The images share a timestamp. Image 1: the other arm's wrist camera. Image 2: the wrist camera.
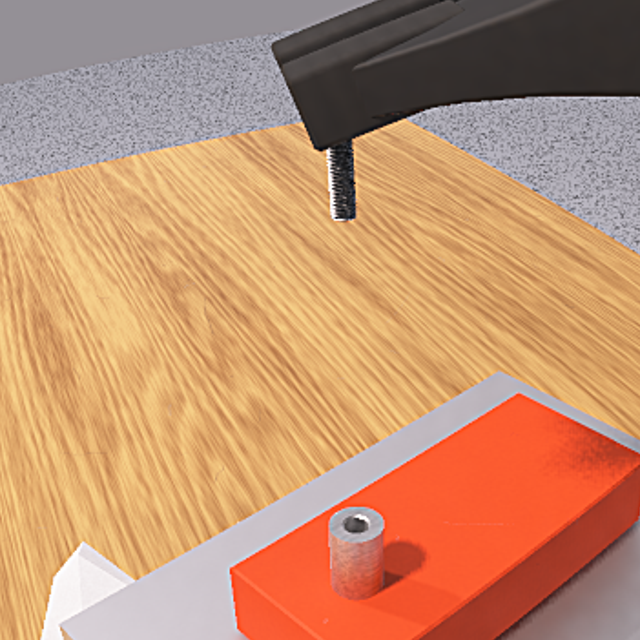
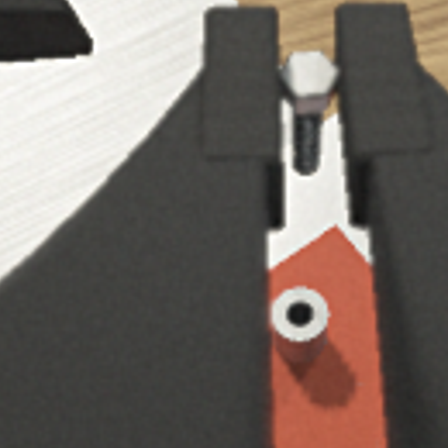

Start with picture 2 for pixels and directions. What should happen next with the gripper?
It's lined up and straight, so push it straight in.
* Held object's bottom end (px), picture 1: [343, 217]
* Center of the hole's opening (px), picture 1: [356, 524]
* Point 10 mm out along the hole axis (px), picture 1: [354, 465]
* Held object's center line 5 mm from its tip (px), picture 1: [341, 175]
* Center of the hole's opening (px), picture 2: [299, 313]
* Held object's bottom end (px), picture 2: [305, 163]
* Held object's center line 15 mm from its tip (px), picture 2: [308, 83]
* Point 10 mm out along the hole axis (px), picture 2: [301, 288]
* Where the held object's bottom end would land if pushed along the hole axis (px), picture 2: [299, 313]
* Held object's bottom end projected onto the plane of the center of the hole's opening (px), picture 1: [355, 524]
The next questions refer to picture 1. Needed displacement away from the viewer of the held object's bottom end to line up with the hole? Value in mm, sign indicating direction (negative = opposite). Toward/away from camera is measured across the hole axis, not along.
0.0
